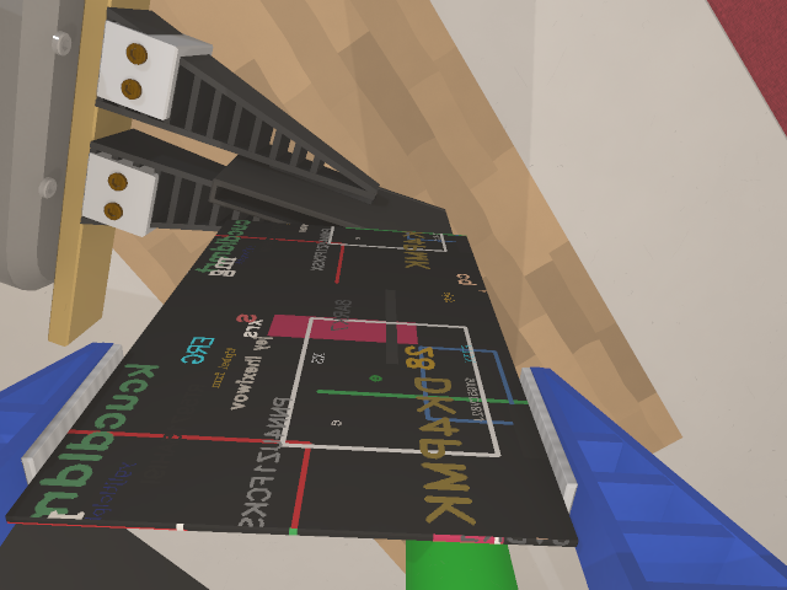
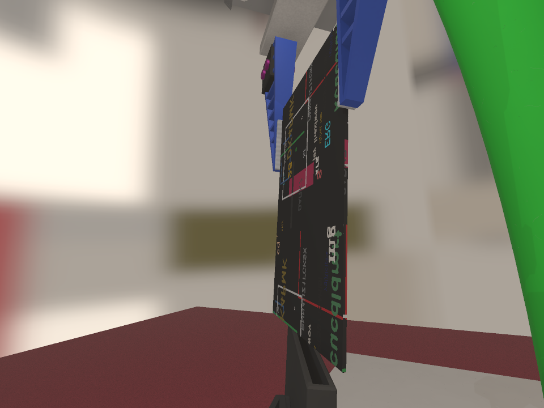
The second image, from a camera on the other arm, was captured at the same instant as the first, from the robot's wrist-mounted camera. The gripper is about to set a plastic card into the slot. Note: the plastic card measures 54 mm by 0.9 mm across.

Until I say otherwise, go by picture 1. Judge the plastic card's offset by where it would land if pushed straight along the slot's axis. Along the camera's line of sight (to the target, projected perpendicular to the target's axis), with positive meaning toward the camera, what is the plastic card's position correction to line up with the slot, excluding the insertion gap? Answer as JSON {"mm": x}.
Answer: {"mm": -1.3}

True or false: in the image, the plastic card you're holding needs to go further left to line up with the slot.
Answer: True

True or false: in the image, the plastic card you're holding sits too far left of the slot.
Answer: False

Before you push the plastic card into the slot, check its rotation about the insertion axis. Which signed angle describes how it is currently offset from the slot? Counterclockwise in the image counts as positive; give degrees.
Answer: +15.1°
